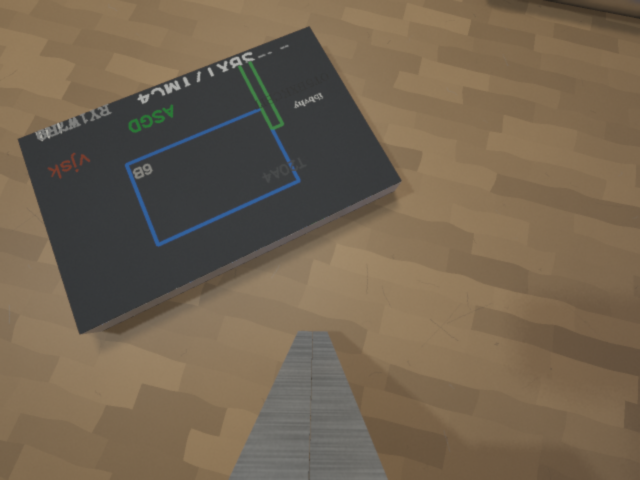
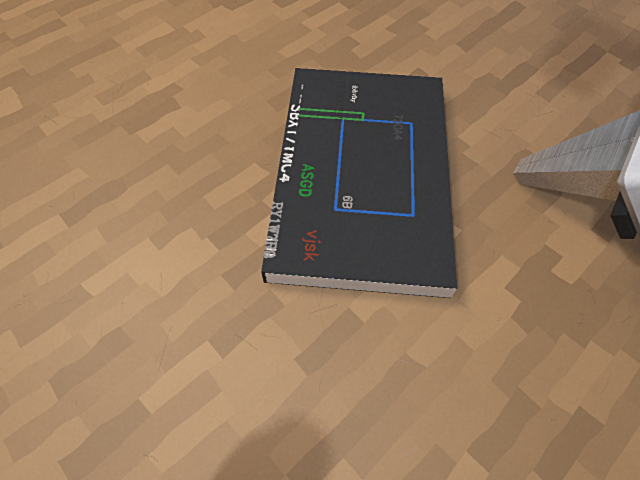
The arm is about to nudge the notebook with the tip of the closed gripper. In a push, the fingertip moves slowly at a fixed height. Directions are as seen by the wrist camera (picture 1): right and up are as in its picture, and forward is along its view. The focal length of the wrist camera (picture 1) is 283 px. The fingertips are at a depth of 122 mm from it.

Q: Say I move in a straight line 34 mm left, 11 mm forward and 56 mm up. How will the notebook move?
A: It slides along with almost no turn.

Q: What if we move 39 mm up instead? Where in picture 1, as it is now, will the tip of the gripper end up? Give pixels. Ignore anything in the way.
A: (312, 245)
